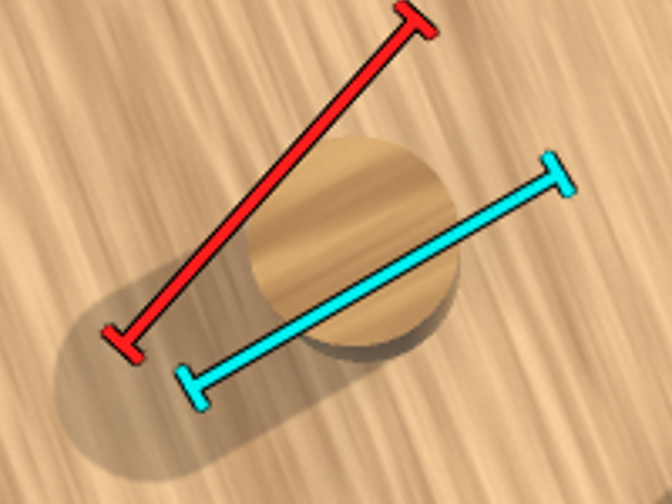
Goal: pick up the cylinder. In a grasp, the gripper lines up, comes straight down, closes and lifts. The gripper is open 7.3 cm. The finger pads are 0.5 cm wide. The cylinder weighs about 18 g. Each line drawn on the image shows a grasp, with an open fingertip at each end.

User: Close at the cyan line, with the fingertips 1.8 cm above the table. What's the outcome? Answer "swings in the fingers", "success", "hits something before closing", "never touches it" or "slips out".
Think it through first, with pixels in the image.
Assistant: Open fingertips: (192, 388) and (558, 174)
Way in: clear.
The fingers overlap it by 1.3 cm from their tips.
Width at the pads: 3.3 cm
Once gripped, the pads press on it about 10° from head-on.
Weight: about 18 g
Center of mass: (359, 254), 0.6 cm horizontally from the middle of where it's gripped
The pads can hold that.
Answer: success
